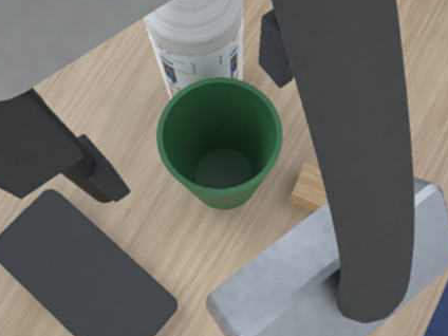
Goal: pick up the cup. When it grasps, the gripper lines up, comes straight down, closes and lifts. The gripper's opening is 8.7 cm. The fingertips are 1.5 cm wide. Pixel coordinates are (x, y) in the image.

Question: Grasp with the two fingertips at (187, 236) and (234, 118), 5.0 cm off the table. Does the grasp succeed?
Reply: No.
